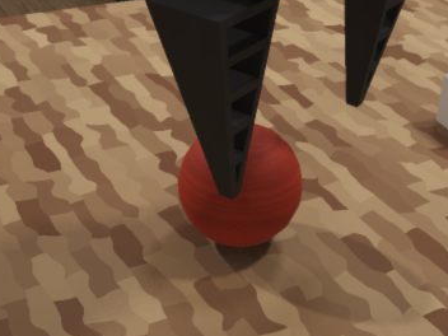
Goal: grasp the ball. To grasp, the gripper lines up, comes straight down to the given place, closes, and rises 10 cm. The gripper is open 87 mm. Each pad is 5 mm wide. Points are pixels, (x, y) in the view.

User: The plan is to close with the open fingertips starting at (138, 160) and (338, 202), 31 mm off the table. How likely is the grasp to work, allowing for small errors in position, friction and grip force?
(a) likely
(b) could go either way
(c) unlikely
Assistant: a
